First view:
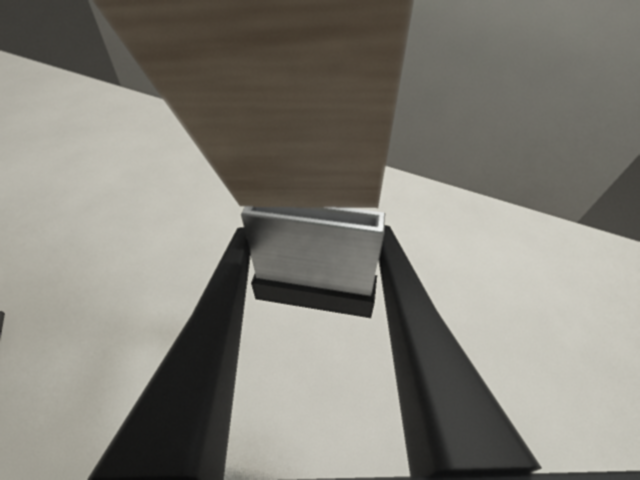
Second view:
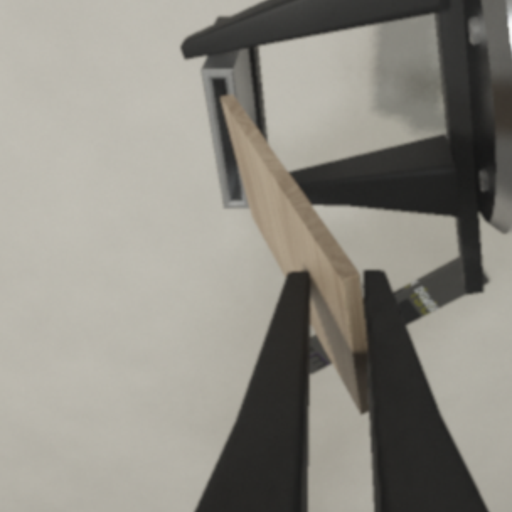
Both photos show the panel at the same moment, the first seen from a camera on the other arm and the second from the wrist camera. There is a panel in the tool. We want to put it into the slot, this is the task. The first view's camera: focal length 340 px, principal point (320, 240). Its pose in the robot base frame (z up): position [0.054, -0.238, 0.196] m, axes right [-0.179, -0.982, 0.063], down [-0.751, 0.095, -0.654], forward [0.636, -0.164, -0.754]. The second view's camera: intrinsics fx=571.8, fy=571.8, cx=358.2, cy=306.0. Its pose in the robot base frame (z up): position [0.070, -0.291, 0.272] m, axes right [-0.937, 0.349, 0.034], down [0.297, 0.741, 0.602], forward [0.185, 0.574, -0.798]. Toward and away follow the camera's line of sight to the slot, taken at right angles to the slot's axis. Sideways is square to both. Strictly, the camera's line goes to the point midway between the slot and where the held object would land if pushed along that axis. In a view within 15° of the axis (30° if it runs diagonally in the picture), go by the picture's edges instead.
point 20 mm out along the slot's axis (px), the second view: (215, 185)
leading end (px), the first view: (308, 202)
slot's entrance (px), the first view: (313, 212)
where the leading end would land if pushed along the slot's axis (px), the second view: (246, 145)
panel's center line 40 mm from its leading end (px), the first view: (266, 49)
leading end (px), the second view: (242, 160)
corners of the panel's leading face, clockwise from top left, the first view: (241, 196), (378, 197), (378, 208), (240, 206)
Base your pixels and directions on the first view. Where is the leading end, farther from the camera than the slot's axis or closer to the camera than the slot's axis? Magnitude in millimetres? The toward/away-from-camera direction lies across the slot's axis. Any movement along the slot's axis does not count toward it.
closer, 4 mm
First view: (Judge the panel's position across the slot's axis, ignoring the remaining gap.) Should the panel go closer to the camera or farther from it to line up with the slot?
Farther
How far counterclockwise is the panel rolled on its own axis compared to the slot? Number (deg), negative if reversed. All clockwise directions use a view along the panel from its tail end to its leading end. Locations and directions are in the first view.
6
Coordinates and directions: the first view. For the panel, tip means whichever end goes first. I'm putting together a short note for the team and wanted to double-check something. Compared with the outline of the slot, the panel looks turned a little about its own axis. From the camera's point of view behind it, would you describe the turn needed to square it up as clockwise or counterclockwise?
Clockwise
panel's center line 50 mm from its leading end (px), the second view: (319, 285)
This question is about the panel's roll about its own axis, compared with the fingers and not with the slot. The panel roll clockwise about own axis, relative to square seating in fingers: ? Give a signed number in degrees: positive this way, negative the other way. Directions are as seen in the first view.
-6
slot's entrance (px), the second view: (227, 145)
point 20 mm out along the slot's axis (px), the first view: (311, 143)
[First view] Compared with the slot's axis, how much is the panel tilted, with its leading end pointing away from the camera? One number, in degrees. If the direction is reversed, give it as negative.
21
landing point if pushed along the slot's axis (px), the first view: (309, 225)
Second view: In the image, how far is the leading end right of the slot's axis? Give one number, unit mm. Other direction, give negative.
4
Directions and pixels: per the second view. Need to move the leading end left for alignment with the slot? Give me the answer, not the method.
yes
